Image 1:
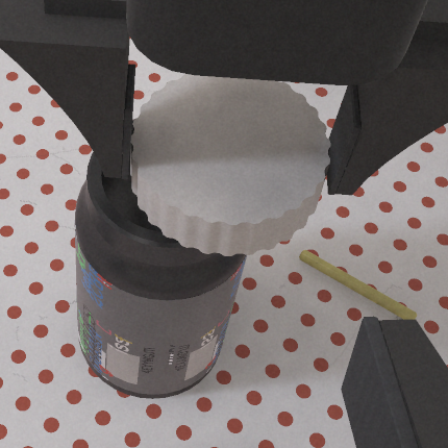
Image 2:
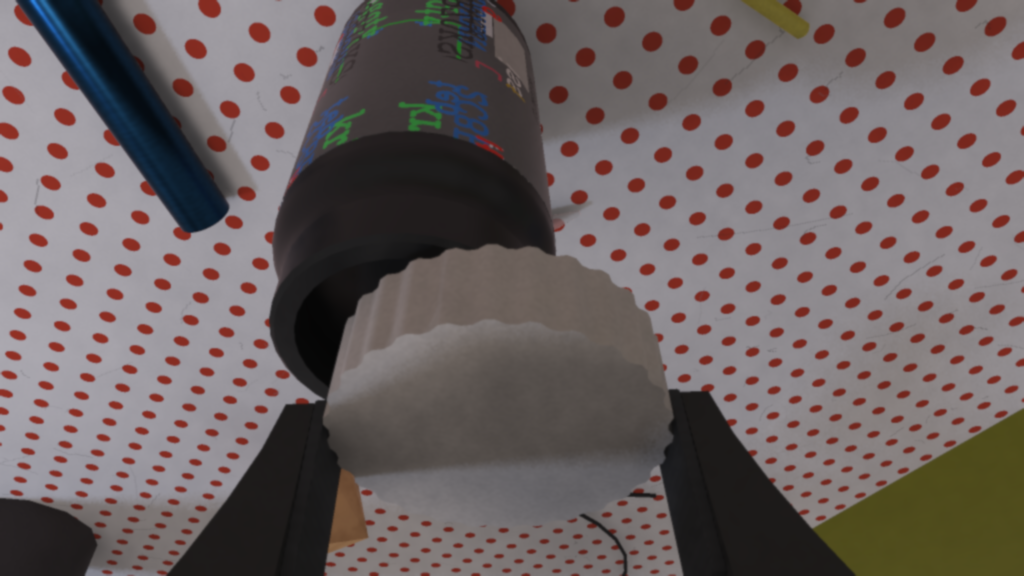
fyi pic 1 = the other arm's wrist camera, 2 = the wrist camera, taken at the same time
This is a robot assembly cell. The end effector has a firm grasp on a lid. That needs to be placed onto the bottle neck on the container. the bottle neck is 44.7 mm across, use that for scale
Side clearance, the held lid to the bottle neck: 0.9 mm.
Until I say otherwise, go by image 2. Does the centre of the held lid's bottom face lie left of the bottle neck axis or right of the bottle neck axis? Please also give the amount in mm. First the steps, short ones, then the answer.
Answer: Leading end at x=500, y=366, bottle neck at x=409, y=343
Gap along the axis ≈ 4.2 mm
Pushed straight on, it lands at x=499, y=347
Its miss has a component of 90.8 px right
Scale that way ≈ 6.1 px/mm
Offset = 90.8 / 6.1 = 14.9 mm
=> Right, 14.9 mm
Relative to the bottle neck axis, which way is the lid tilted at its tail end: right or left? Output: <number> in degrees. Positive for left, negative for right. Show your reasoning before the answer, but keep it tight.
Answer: Leading end at x=500, y=366
10 mm back along its center line: x=499, y=416
If it were straight, that would be at x=502, y=416
The difference has a component of 2.7 px left
At about 6.63 px/mm, that's 2.7 / 6.63 = 0.4 mm
Its tail end leans asin(0.4 / 10) = 2° that way, so its leading end points right
=> 2
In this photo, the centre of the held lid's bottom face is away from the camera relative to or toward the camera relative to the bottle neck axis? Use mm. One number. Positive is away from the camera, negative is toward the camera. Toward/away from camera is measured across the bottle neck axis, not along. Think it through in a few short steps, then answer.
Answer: Image 2: leading end at x=500, y=366, bottle neck at x=409, y=343
Image 1: leading end at x=225, y=174, bottle neck at x=168, y=175
Let g be the gap along the axis, d the offset away from image 2's camera, and s the offset to the right in image 2
s ≈ 14.9 mm
In image 2 it looks 2.3 mm out along the axis: 0.74 g + 0.67 d - 0.06 s = 2.3
In image 1 it looks 2.0 mm out along the axis: 0.59 g - 0.81 d - 0.02 s = 2.0
Solving: g = 4.1 mm, d = 0.2 mm
=> 0.2
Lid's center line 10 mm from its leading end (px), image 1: x=228, y=151
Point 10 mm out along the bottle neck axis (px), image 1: x=171, y=153
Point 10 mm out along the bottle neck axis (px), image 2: x=404, y=392
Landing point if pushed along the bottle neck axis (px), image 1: x=223, y=183
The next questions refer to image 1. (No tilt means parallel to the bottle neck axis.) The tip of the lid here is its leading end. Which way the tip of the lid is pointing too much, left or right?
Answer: It points too much to the right.
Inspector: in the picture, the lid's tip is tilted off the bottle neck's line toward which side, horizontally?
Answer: Right
